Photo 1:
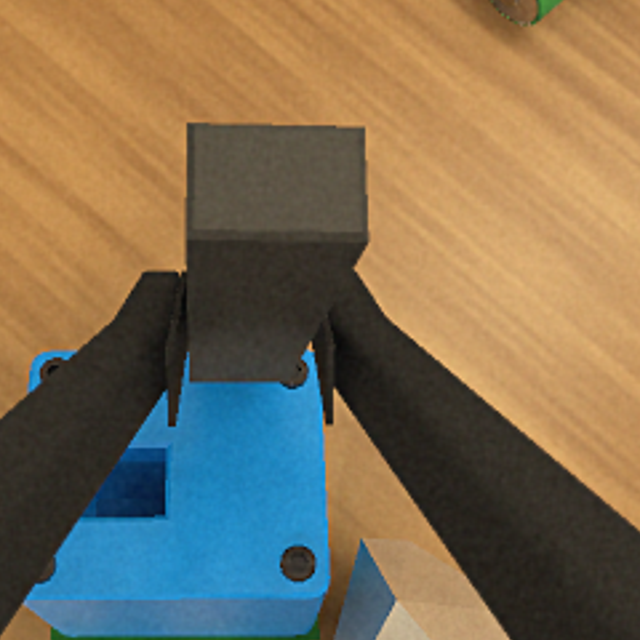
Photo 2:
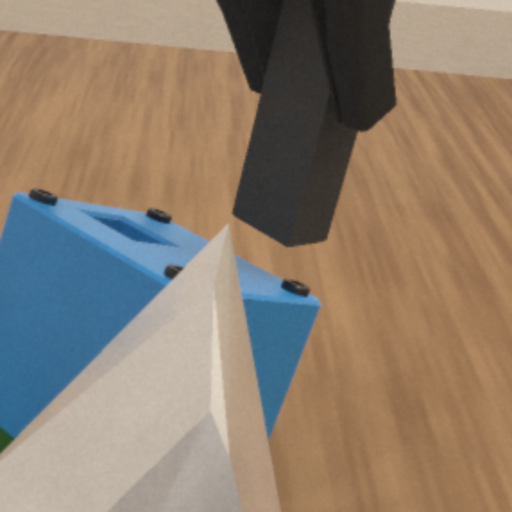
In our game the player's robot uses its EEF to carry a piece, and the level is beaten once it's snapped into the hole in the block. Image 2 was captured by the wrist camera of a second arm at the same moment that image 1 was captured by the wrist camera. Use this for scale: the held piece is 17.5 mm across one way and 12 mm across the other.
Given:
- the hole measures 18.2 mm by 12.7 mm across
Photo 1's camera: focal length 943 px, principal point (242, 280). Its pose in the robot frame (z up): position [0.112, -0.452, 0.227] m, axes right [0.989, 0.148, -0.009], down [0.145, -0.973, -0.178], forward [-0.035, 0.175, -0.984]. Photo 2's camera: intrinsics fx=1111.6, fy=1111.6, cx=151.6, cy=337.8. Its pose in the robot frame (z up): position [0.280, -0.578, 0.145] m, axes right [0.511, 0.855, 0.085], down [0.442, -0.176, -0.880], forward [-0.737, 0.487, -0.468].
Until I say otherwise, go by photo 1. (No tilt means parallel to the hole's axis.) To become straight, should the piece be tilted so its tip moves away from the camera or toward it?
It should be tilted so its tip moves toward the camera.
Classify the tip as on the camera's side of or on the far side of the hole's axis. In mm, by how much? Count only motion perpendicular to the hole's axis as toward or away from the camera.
15.4 mm to the far side
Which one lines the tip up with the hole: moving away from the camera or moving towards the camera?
towards
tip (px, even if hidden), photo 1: (238, 350)
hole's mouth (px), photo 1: (115, 480)
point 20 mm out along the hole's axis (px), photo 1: (99, 445)
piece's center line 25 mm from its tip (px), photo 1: (245, 319)
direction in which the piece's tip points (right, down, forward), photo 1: [-0.05, 0.27, 0.96]
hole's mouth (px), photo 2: (128, 227)
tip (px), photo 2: (278, 229)
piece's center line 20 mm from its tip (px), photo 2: (301, 141)
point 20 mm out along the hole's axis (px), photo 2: (157, 139)
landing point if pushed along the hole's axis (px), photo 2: (261, 273)
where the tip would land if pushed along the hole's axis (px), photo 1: (238, 372)
